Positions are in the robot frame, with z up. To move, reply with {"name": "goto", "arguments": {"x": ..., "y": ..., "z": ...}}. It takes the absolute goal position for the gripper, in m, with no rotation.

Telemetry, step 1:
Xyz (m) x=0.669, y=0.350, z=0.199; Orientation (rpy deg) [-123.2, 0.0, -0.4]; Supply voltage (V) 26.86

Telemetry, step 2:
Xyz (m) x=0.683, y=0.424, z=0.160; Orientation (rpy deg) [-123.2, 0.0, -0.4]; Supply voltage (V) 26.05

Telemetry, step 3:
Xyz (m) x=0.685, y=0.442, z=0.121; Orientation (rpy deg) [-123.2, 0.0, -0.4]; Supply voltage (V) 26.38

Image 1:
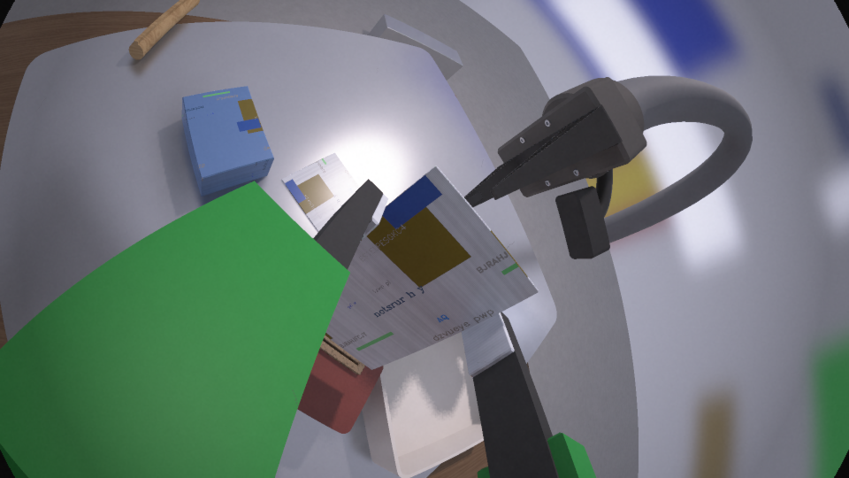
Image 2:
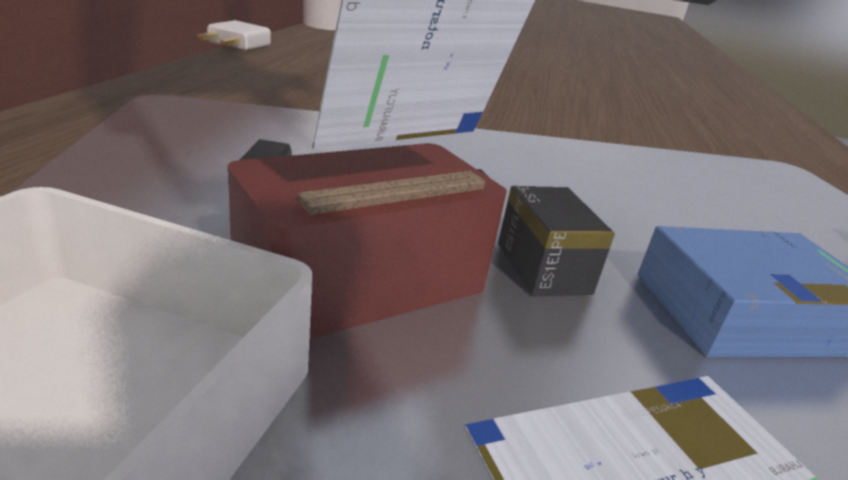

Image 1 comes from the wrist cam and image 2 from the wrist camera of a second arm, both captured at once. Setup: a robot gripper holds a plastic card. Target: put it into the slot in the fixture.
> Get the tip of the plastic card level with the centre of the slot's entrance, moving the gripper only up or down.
{"name": "goto", "arguments": {"x": 0.685, "y": 0.442, "z": 0.106}}
